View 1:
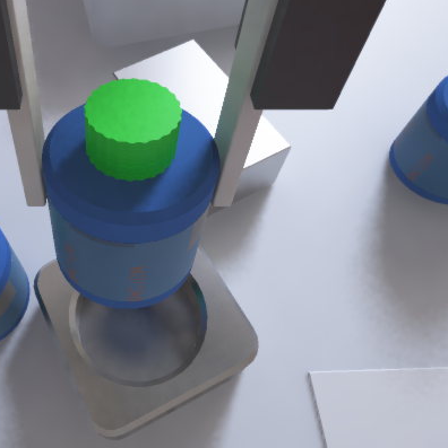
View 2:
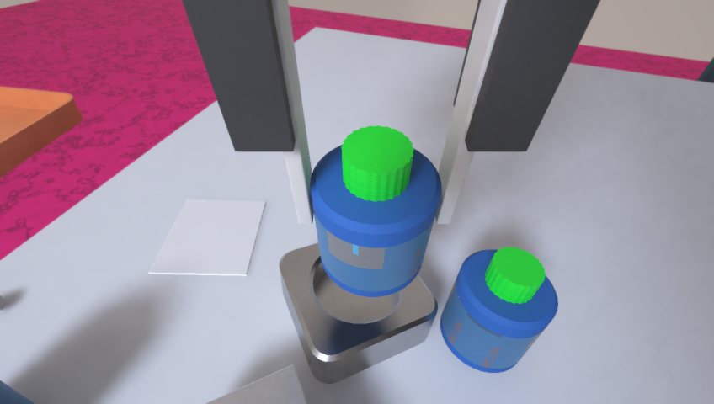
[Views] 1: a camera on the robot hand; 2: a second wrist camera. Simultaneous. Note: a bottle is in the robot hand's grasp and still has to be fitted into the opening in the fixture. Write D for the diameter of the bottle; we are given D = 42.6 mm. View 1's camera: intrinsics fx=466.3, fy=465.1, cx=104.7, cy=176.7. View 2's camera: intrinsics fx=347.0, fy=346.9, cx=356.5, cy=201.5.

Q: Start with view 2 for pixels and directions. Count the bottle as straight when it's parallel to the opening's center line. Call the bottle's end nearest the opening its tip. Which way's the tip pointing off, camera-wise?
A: Away from the camera.

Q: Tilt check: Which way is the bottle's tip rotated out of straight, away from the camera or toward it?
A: The tip is rotated 9° away from the camera.

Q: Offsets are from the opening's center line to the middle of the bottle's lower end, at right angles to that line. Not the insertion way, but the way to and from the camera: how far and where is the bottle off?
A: 10.4 mm too close to the camera

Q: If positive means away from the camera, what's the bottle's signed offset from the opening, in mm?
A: -10.4 mm

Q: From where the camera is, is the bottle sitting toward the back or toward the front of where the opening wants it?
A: front

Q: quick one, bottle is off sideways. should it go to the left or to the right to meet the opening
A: to the left

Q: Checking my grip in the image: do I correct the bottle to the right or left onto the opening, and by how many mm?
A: Left, 4.6 mm

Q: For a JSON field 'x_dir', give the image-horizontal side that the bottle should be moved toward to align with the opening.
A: left

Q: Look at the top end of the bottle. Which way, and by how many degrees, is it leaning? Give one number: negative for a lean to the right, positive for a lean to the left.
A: +3°
